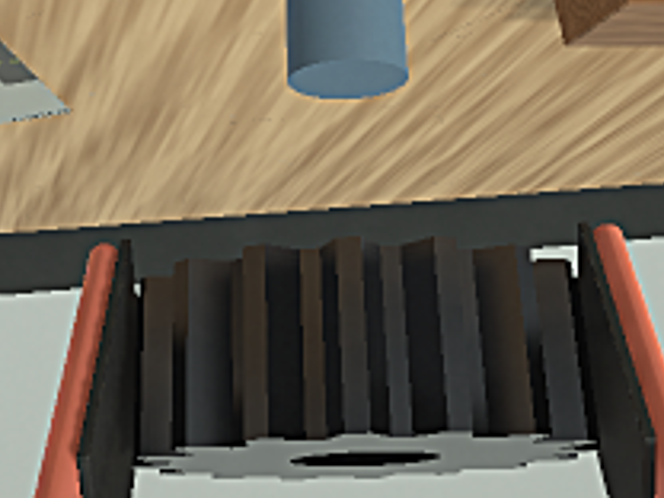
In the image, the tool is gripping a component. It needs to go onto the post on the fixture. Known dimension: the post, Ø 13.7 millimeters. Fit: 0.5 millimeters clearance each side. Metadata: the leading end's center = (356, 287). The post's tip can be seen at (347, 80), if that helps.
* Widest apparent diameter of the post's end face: 121 px
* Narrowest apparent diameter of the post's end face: 39 px
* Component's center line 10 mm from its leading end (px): (361, 393)
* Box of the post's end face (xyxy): [287, 59, 408, 99]
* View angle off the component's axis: 79.2°
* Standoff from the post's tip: 22.6 mm
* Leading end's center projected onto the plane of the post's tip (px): (345, 74)
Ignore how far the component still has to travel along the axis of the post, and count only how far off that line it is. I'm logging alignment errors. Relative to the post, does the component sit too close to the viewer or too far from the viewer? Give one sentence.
It sits too close to the viewer.
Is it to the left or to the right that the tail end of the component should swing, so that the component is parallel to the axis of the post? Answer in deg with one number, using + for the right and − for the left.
0.0
